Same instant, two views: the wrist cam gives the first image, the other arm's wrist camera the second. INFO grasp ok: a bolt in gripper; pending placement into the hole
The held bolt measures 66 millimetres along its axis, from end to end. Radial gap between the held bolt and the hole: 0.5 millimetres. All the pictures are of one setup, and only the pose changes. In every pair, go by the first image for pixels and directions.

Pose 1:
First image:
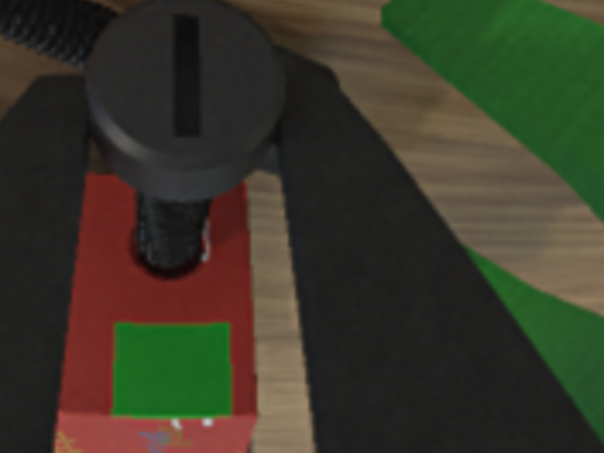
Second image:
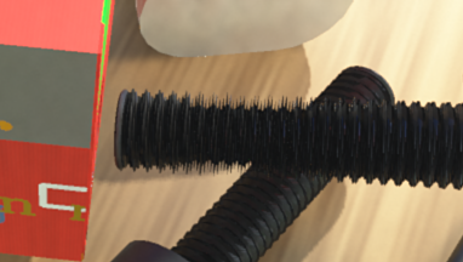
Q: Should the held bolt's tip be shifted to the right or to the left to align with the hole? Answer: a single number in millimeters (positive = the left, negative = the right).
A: 0
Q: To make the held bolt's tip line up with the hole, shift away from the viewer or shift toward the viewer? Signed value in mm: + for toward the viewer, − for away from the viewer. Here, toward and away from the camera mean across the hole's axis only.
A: 0
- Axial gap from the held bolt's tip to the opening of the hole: 3 mm

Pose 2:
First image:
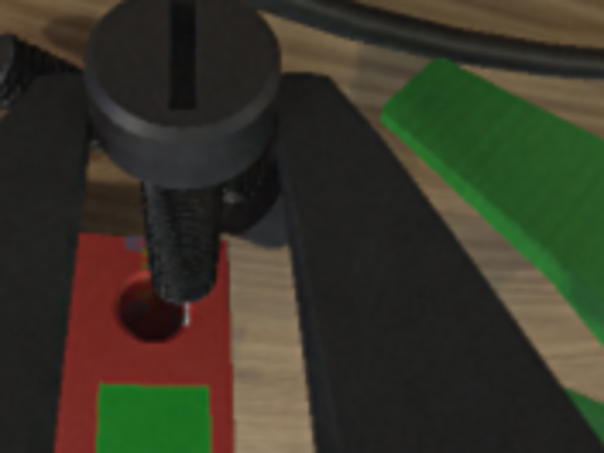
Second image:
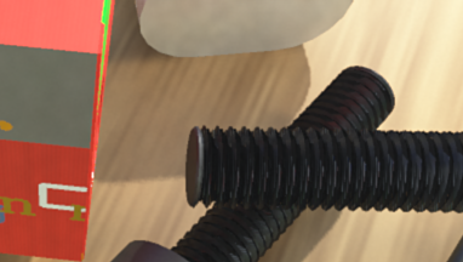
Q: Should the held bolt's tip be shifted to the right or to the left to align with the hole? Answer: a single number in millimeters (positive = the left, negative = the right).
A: +4
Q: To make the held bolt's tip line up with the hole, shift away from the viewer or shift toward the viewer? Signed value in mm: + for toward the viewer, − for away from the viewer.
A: +2
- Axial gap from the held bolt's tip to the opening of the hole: 14 mm

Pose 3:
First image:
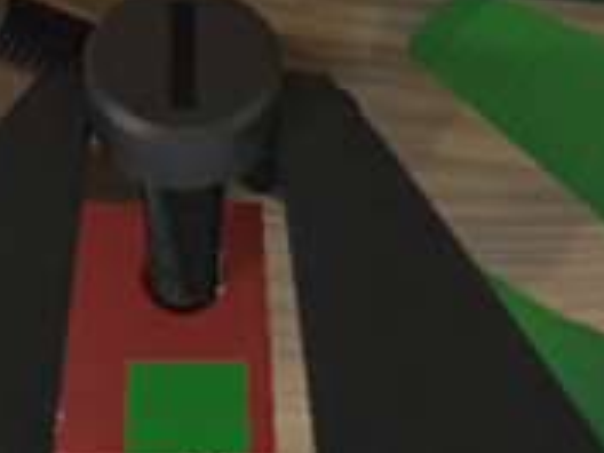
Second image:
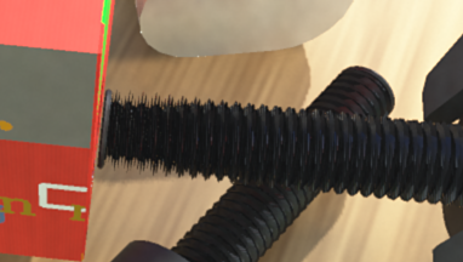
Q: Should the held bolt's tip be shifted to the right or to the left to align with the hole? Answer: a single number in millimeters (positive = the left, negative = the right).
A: 0
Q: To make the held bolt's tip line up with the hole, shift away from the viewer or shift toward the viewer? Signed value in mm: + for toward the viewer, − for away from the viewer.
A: 0
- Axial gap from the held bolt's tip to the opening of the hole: 0 mm
